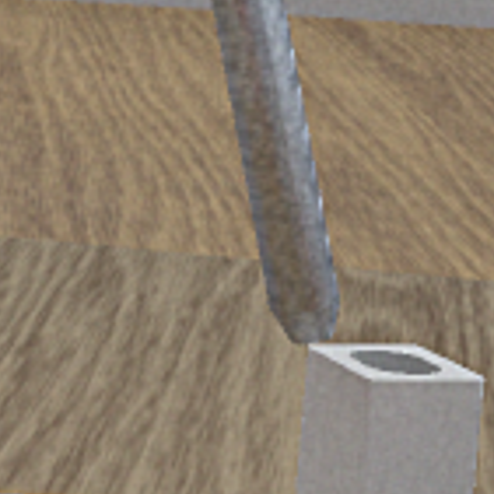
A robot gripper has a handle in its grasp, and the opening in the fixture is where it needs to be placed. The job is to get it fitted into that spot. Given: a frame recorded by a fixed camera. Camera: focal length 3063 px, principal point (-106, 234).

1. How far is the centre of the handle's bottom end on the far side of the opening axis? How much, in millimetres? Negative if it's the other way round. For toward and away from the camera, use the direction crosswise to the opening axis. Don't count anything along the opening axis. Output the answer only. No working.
-7
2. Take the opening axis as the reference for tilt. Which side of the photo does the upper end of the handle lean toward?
The left.
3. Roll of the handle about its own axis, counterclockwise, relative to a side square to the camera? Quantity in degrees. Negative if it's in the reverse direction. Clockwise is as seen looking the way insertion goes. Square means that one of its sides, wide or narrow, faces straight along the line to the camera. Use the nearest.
15
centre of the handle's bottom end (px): (311, 339)
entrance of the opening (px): (394, 362)
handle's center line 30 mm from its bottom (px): (262, 78)
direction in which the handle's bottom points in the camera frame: [0.20, 0.97, 0.11]
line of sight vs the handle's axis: 80°
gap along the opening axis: 3 mm
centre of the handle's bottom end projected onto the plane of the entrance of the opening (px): (309, 365)
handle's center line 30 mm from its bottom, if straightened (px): (334, 75)
